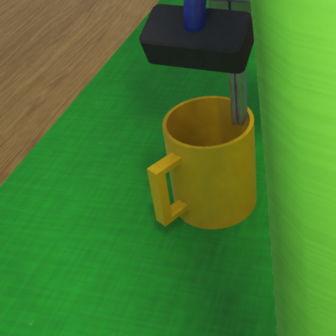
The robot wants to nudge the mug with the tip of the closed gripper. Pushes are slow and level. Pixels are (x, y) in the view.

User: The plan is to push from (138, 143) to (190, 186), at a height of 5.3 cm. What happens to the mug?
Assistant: It slides, and turns counterclockwise by about 30° (seen from above).
